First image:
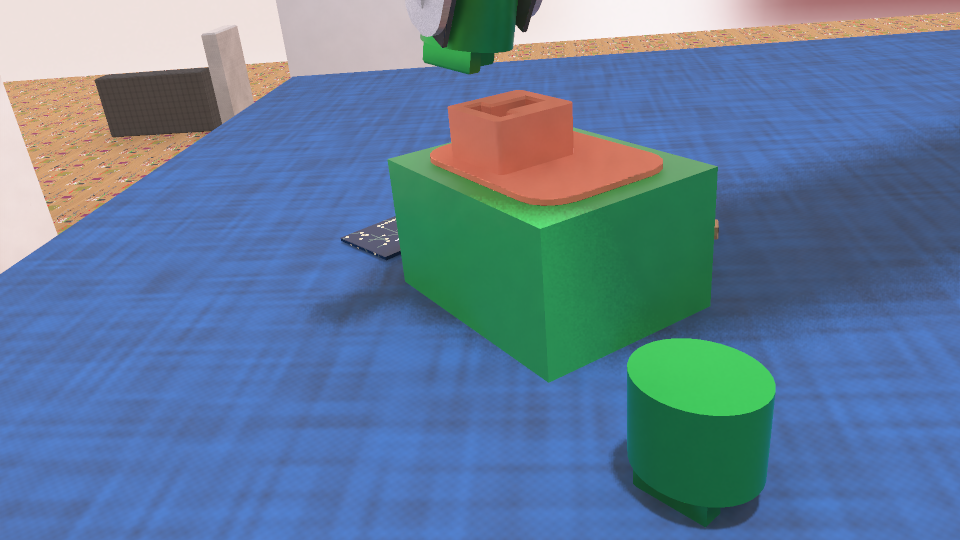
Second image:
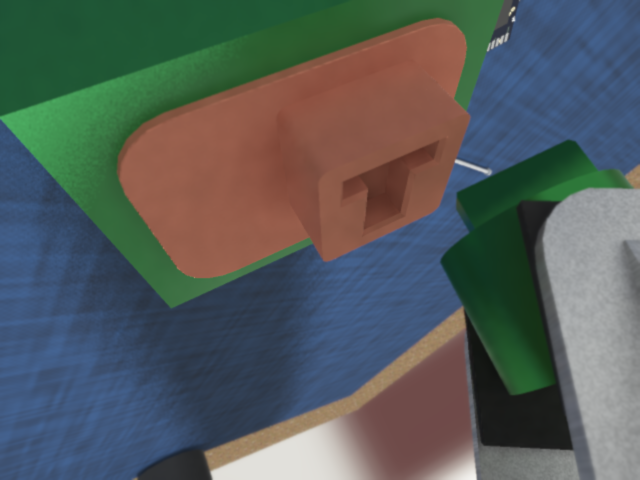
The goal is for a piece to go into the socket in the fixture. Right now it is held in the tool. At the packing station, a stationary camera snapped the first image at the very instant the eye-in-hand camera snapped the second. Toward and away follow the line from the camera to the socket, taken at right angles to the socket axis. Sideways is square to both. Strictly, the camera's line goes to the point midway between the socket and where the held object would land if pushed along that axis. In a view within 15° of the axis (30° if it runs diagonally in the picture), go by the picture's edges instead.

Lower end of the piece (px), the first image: (464, 65)
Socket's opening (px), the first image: (508, 104)
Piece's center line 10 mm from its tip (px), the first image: (467, 32)
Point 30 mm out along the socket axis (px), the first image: (501, 4)
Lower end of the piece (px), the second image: (504, 189)
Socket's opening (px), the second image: (389, 196)
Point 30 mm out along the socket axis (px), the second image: (490, 331)
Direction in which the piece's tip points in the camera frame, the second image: [-0.35, -0.85, 0.39]
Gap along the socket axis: 11.4 mm
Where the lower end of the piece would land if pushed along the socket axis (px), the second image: (464, 147)
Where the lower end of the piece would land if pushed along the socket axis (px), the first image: (468, 100)
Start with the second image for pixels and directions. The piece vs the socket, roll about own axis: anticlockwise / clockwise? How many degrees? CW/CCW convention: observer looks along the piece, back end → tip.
18° anticlockwise
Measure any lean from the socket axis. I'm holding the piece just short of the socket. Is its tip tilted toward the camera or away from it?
Toward the camera.
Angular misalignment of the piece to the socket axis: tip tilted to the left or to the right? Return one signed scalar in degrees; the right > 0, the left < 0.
+9
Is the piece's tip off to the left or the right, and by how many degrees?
The right, 9°
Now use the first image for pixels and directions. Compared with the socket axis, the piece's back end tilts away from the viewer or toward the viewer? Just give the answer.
Toward
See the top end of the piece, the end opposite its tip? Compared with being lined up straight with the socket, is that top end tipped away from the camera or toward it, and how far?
Toward the camera, 2 degrees.
